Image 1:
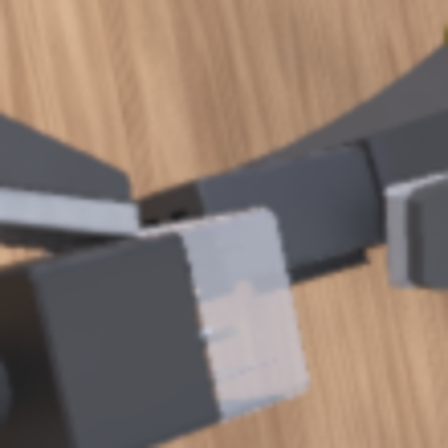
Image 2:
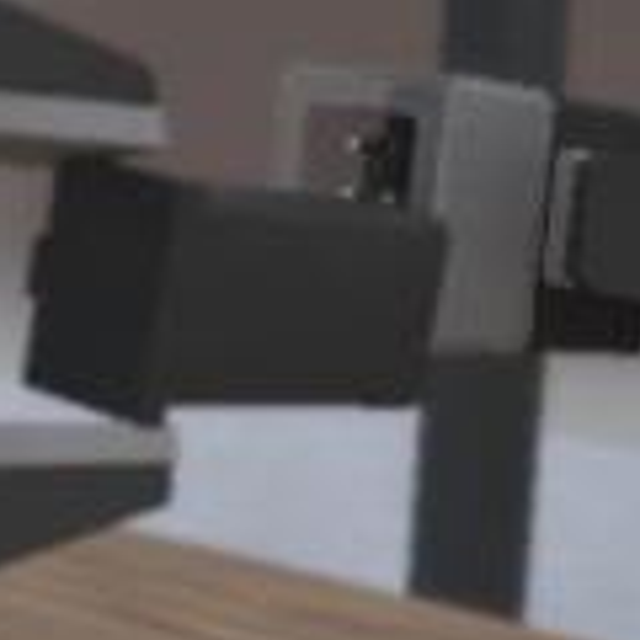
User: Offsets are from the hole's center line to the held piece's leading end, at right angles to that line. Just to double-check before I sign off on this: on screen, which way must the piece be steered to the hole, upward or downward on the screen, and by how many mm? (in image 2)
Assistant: Upward, 5.8 mm
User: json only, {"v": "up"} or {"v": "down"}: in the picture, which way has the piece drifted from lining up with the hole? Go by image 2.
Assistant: {"v": "down"}
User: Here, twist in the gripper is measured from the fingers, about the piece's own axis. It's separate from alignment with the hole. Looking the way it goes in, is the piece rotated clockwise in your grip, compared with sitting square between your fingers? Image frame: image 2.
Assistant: Yes
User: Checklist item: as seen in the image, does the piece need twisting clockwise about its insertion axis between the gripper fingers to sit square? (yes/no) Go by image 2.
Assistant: No
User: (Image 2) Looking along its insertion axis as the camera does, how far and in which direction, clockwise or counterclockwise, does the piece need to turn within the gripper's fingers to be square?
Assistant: It needs to turn 17° counterclockwise in the fingers.
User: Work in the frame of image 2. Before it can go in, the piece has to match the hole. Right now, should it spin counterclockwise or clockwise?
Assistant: counterclockwise
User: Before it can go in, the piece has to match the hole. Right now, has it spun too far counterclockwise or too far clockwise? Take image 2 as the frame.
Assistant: clockwise
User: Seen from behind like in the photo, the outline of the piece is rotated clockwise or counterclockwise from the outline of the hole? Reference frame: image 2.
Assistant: clockwise
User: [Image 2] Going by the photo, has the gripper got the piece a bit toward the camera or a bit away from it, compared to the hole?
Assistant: A bit toward the camera, 4.8 mm.
